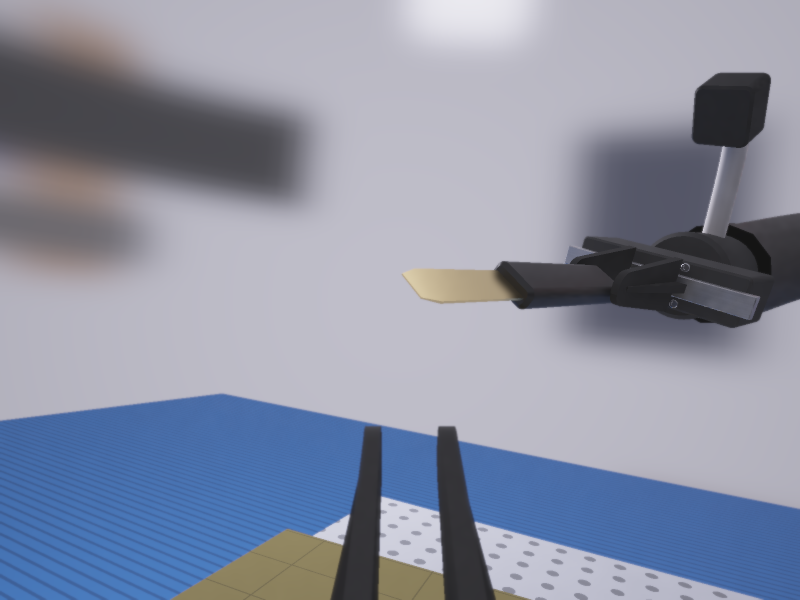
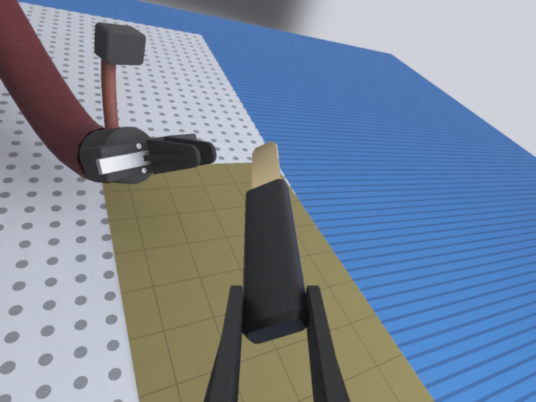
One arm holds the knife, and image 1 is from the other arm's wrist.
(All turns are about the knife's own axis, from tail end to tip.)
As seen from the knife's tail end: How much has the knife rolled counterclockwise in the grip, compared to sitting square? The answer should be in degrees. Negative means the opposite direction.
24.2
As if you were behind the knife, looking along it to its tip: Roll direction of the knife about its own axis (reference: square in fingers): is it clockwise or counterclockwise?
Counterclockwise
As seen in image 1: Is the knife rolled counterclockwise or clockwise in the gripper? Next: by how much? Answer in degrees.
Clockwise, 24.2 degrees
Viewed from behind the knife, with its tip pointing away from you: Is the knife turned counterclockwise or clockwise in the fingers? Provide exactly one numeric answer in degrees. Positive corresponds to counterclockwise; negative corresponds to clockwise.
24.2
